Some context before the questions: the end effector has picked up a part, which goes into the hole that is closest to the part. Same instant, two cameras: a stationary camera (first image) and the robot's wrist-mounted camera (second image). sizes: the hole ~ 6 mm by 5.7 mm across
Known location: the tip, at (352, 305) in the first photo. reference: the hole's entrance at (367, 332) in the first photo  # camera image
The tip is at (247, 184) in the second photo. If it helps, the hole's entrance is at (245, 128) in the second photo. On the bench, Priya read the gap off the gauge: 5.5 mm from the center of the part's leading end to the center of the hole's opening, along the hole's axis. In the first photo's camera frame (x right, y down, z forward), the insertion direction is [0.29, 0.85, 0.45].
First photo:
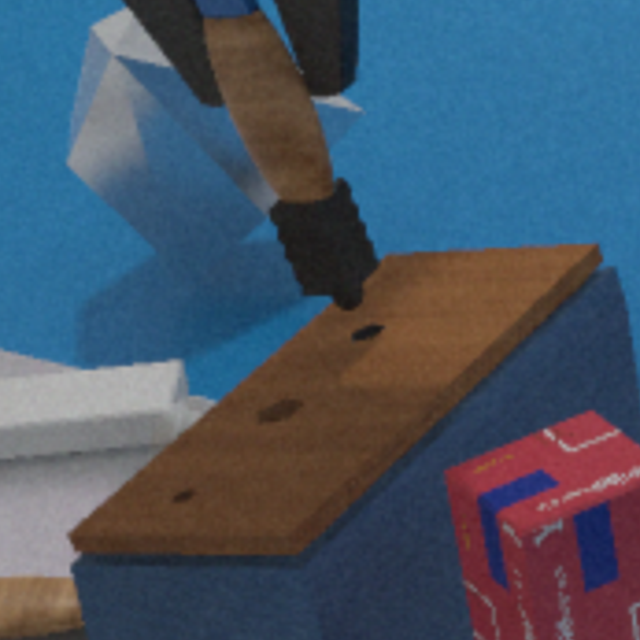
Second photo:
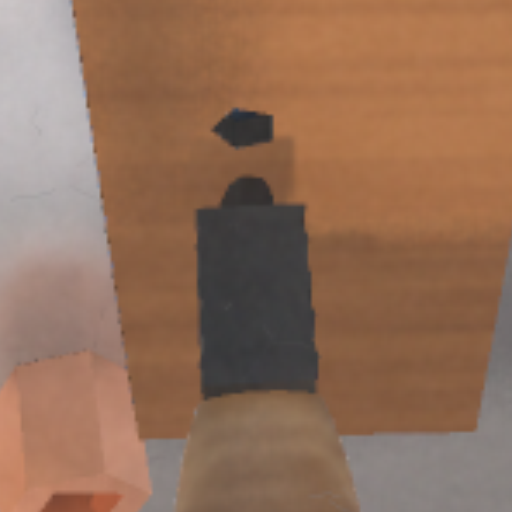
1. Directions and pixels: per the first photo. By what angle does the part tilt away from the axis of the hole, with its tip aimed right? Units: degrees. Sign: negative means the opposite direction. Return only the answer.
2
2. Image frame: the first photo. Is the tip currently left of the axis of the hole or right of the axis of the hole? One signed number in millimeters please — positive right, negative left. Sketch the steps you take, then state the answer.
Tip at (352, 305), hole at (367, 332)
Gap along the axis ≈ 5.5 mm
Pushed straight in, it lands at (363, 336)
Its miss has a component of 4.6 px left
Scale that way ≈ 6.28 px/mm
Offset = 4.6 / 6.28 = 0.7 mm
Final answer: -0.7
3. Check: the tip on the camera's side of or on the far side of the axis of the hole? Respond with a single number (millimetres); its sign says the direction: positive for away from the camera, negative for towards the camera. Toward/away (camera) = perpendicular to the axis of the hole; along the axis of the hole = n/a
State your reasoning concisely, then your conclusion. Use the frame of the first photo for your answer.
The first photo: tip at (352, 305), hole at (367, 332)
The second photo: tip at (247, 184), hole at (245, 128)
Let g be the gap along the axis, d the offset away from the first photo's camera, and s the offset to the right in the first photo
s ≈ -0.7 mm
In the first photo it looks 4.8 mm out along the axis: 0.93 g + 0.36 d = 4.8
In the second photo it looks 5.1 mm out along the axis: 0.79 g - 0.45 d - 0.42 s = 5.1
Solving: g = 5.5 mm, d = -1.0 mm
Final answer: -1.0
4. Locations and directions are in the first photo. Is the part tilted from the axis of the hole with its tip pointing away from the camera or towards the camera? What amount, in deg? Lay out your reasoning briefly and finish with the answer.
Tip at (352, 305)
50 mm back along its center line: (238, 28)
If it were straight, that would be at (246, 13)
The difference has a component of 9.2 px towards the camera
At about 1.8 px/mm, that's 9.2 / 1.8 = 5.1 mm
Its rear end leans asin(5.1 / 50) = 6° that way, so its tip points away from the camera
Final answer: 6 degrees away
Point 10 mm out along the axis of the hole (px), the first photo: (346, 276)
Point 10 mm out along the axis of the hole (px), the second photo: (246, 216)
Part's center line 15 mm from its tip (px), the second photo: (256, 337)
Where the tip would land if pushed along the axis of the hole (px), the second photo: (247, 136)
